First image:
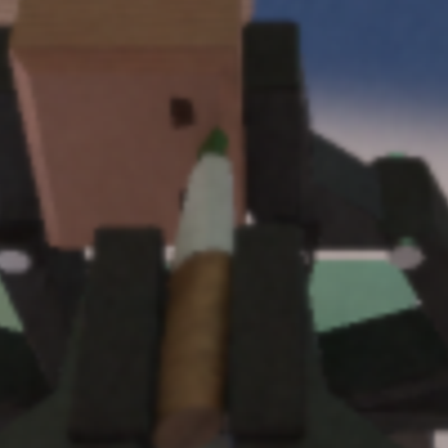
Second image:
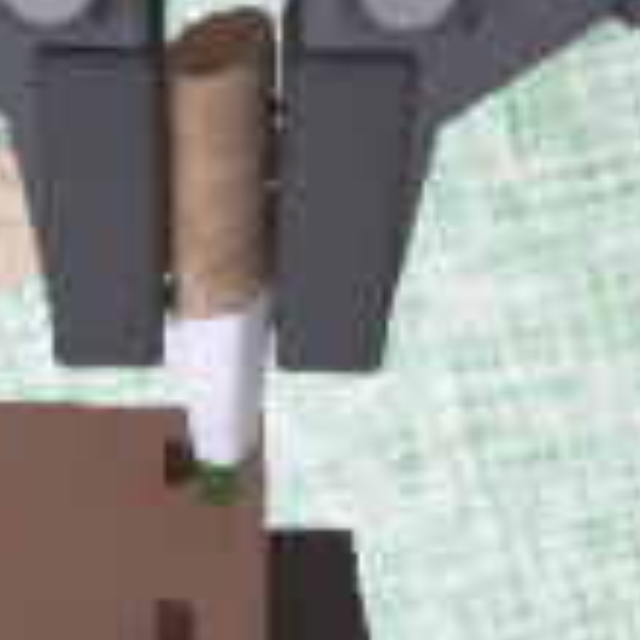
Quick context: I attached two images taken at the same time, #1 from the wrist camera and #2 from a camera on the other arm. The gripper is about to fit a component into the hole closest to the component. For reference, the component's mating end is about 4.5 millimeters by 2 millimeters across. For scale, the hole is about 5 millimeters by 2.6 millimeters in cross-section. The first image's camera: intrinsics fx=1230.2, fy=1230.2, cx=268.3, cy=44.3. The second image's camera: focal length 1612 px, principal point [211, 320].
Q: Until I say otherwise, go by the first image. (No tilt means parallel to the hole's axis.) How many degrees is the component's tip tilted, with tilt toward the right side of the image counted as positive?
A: 2°
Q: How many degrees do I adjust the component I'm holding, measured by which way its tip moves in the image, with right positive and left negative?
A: -2°
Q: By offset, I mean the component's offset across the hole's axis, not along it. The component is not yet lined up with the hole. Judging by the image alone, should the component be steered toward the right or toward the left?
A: Toward the left
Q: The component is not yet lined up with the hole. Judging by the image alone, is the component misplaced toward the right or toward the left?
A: Toward the right
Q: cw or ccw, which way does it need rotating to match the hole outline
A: ccw
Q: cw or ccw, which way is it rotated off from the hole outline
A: cw
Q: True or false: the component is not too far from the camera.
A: False
